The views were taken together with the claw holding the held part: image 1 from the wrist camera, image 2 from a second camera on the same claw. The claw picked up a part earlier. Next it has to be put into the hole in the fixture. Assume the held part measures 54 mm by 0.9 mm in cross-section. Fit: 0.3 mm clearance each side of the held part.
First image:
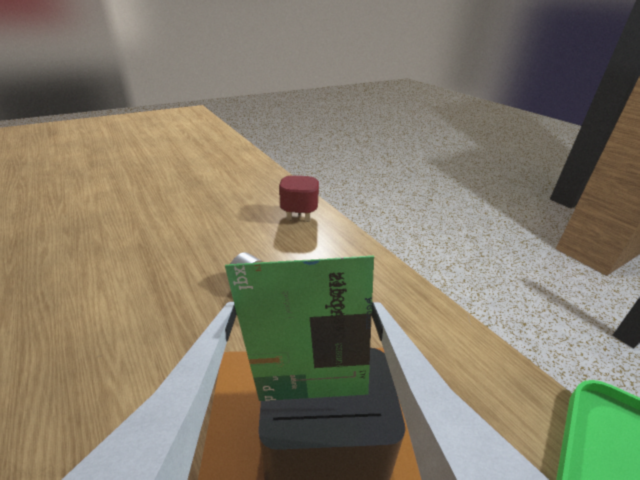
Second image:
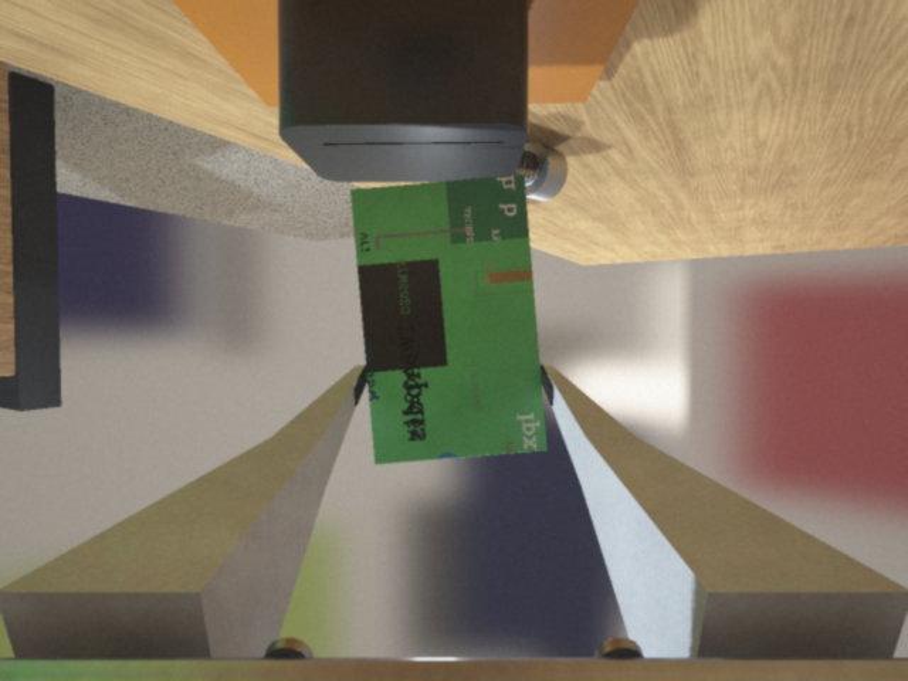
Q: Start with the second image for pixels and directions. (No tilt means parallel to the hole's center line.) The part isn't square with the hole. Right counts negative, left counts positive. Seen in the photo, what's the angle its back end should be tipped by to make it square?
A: 5°
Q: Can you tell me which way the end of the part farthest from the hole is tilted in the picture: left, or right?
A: Right
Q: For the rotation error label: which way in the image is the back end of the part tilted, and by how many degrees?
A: Right, 5°
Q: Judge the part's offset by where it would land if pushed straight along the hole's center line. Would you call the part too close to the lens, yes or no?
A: No
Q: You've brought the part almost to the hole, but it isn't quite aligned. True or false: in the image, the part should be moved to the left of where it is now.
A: True
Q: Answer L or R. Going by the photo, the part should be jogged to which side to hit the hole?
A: L
